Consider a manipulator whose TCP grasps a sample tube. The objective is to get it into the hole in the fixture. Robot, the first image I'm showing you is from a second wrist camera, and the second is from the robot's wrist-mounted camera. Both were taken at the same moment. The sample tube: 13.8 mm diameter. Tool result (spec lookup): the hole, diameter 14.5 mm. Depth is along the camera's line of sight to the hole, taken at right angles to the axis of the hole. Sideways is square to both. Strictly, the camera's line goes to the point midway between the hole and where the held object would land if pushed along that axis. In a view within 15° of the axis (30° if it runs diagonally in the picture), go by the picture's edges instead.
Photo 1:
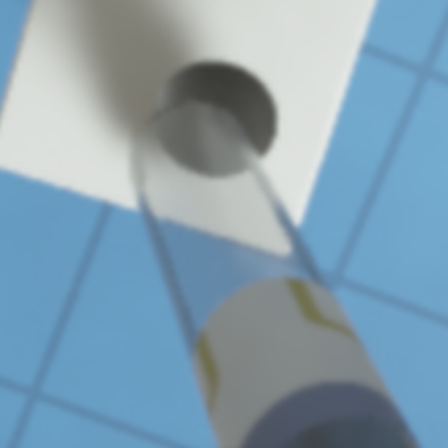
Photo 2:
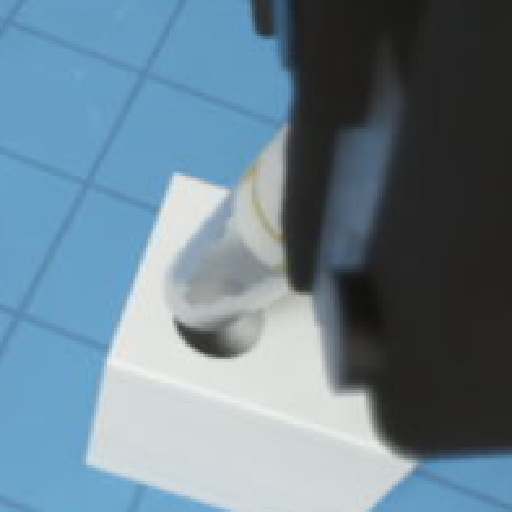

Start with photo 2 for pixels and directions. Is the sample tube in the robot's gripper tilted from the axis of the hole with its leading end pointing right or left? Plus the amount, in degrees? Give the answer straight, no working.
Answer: 8 degrees left

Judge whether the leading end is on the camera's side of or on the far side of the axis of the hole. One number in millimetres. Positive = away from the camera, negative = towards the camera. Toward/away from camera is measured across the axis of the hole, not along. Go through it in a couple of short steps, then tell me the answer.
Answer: Photo 2: leading end at (205, 287), hole at (218, 316)
Photo 1: leading end at (188, 157), hole at (216, 119)
Let g be the gap along the axis, d the offset away from photo 2's camera, and s the offset to the right in photo 2
s ≈ -3.4 mm
In photo 2 it looks 3.5 mm out along the axis: 0.49 g + 0.87 d + 0.02 s = 3.5
In photo 1 it looks -1.4 mm across the axis (right is positive): -1.0 d + 0.01 s = -1.4
Solving: g = 4.9 mm, d = 1.4 mm
Answer: 1.4

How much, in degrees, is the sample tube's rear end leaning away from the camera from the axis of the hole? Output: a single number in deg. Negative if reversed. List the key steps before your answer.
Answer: Leading end at (205, 287)
30 mm back along its center line: (257, 244)
If it were straight, that would be at (246, 173)
The difference has a component of 55.0 px towards the camera
At about 6.5 px/mm, that's 55.0 / 6.5 = 8.5 mm
Its rear end leans asin(8.5 / 30) = 16° that way, so its leading end points away from the camera
Answer: -16

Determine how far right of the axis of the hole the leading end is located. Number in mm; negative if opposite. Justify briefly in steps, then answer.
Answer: Leading end at (205, 287), hole at (218, 316)
Gap along the axis ≈ 4.7 mm
Pushed straight in, it lands at (200, 301)
Its miss has a component of 22.2 px left
Scale that way ≈ 6.46 px/mm
Offset = 22.2 / 6.46 = 3.4 mm
Answer: -3.4
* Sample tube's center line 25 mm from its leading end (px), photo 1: (228, 249)
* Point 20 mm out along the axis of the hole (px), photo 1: (187, 194)
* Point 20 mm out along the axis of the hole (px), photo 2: (245, 250)
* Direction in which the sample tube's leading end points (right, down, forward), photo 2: [-0.20, 0.22, 0.95]
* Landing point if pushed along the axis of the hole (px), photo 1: (194, 141)
